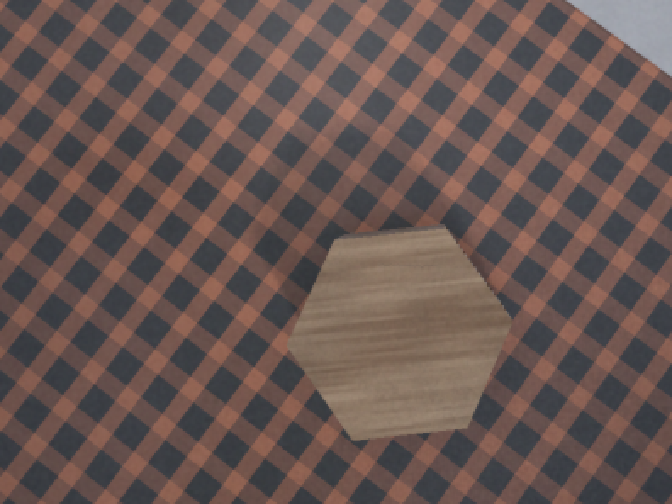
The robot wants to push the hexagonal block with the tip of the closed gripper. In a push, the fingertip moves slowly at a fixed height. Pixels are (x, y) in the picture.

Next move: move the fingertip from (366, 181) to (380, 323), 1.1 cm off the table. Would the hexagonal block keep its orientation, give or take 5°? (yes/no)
no
